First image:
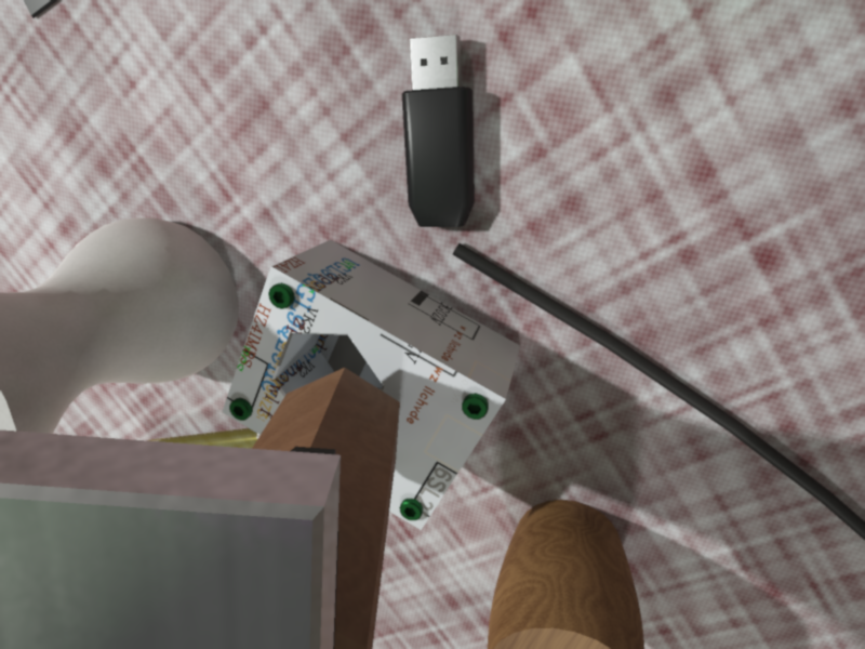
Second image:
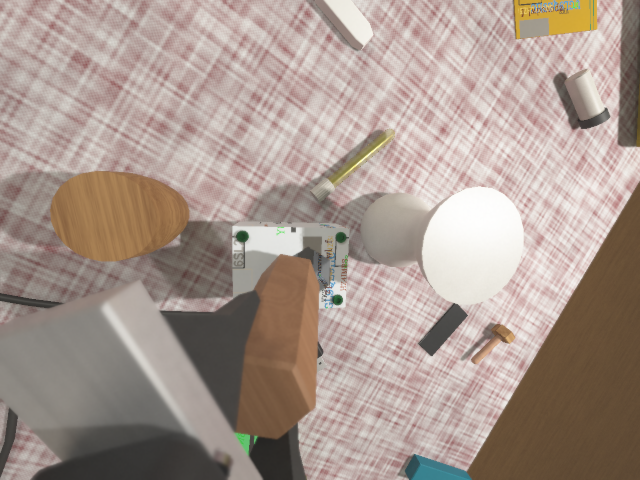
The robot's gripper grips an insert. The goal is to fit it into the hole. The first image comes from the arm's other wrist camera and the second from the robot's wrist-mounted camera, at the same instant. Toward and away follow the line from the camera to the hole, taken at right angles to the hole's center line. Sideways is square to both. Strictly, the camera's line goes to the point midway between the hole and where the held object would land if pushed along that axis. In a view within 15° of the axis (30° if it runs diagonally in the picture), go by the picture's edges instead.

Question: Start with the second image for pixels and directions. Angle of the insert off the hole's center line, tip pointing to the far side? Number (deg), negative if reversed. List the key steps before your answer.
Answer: Tip at (291, 278)
50 mm back along its center line: (272, 347)
If it were straight, that would be at (302, 324)
The difference has a component of 11.4 px to the far side
At about 2.66 px/mm, that's 11.4 / 2.66 = 4.3 mm
Its tail end leans asin(4.3 / 50) = 5° that way, so its tip points to the near side
=> -5
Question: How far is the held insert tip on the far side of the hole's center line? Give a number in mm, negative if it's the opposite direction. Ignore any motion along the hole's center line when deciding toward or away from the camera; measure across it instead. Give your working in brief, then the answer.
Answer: The second image: tip at (291, 278), hole at (307, 273)
The first image: tip at (343, 424), hole at (326, 383)
Let g be the gap along the axis, d the offset away from the second image's camera, and s the offset to the right in the second image
s ≈ -9.6 mm
In the second image it looks -1.7 mm out along the axis: 0.33 g + 0.94 d + 0.1 s = -1.7
In the first image it looks 4.5 mm out along the axis: 0.61 g - 0.62 d + 0.49 s = 4.5
Solving: g = 10.5 mm, d = -4.5 mm
=> -4.5
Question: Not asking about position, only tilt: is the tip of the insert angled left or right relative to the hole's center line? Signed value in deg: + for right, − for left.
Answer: 15
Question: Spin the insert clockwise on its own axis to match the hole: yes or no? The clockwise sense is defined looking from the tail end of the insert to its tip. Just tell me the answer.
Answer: Yes
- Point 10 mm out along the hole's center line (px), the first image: (308, 400)
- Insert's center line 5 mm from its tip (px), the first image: (339, 434)
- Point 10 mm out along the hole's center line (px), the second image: (310, 278)
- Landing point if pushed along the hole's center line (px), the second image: (289, 273)
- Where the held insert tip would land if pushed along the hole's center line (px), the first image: (359, 404)
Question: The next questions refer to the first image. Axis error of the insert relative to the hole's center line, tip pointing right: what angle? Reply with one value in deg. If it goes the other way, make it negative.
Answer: -9
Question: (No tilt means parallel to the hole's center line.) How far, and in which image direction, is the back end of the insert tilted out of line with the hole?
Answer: 9° to the right
